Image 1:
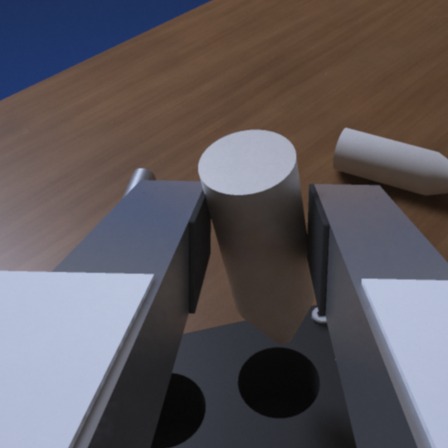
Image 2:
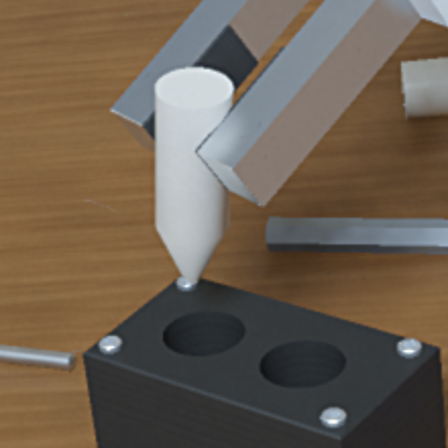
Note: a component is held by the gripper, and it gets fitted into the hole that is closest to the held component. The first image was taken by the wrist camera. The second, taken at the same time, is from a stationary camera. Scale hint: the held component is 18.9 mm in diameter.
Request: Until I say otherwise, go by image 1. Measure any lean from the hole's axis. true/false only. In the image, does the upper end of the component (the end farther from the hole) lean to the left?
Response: true
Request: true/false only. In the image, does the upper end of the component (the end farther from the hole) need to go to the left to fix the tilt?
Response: false
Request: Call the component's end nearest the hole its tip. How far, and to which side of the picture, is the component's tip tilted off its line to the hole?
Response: 8° to the right
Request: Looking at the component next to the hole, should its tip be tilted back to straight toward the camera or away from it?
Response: Its tip should be tilted back toward the camera.
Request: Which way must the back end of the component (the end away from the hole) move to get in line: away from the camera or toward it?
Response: Away from the camera
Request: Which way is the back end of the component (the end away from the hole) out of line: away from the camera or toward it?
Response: Toward it
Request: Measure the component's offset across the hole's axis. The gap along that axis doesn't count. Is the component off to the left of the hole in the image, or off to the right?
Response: It's off to the right.
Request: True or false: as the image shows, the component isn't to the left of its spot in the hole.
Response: True
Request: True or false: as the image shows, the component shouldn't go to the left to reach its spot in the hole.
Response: False
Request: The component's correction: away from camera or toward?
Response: Toward the camera.
